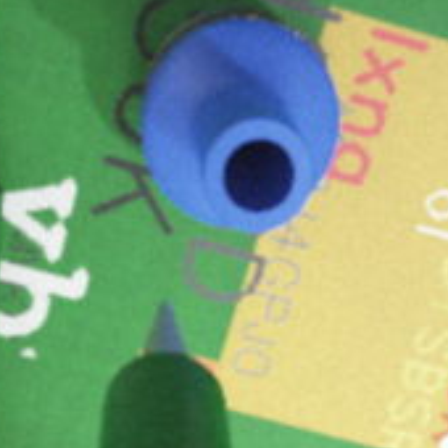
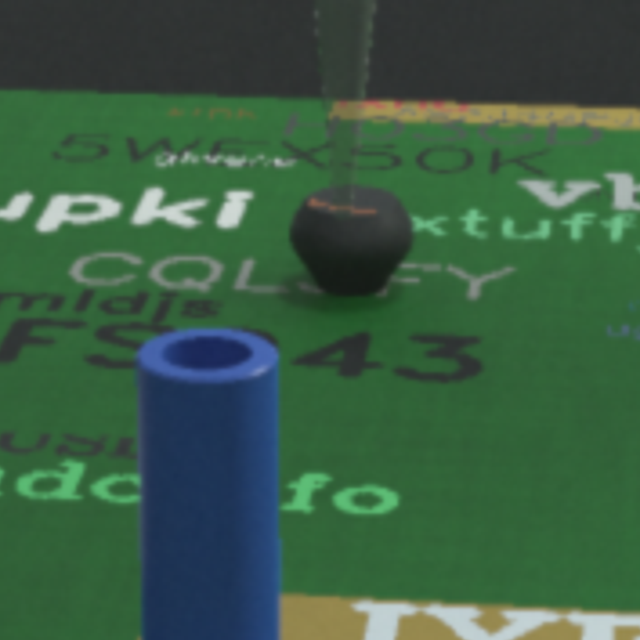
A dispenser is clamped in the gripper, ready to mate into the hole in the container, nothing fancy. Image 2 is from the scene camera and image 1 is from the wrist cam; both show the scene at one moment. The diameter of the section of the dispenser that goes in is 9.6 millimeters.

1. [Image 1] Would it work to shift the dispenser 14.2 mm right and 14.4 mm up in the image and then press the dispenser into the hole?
Yes. It's already straight, so go ahead.
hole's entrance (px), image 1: (258, 176)
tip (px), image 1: (165, 307)
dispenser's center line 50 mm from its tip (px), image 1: (165, 437)
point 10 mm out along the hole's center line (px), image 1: (263, 189)
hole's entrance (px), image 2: (206, 353)
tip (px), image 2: (343, 217)
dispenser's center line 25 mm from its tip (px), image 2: (344, 7)
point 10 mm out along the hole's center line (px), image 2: (205, 275)
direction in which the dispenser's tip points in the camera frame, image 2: [0.01, 0.96, 0.28]
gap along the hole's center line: 21.4 mm
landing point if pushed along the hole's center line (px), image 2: (343, 390)
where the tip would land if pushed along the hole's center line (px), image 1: (164, 269)
